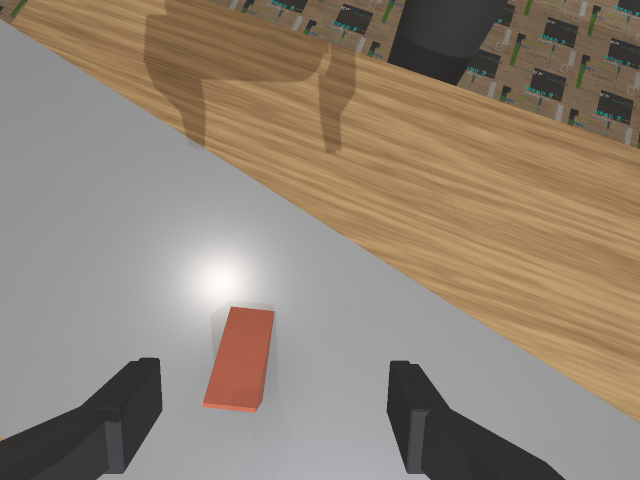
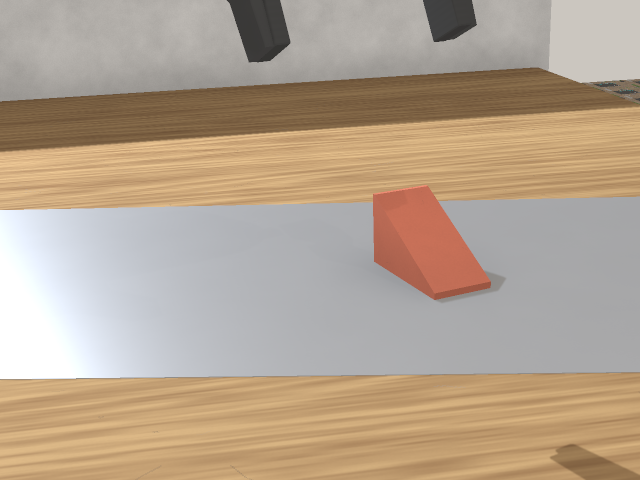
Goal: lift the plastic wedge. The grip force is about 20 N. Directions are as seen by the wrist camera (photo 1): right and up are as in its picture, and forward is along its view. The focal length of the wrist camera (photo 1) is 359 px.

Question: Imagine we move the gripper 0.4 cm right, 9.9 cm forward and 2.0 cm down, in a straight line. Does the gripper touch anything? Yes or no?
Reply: Yes
